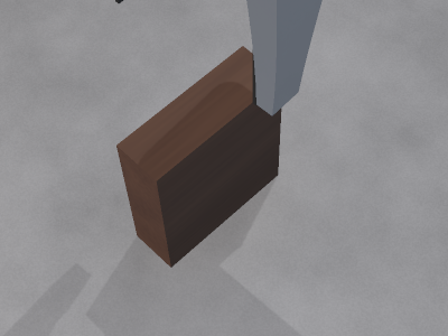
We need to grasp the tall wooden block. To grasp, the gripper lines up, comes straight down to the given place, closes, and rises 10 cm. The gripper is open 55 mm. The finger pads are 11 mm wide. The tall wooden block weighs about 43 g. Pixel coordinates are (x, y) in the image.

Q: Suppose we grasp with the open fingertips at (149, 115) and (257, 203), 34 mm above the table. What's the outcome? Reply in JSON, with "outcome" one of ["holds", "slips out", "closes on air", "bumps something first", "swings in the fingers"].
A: {"outcome": "holds"}
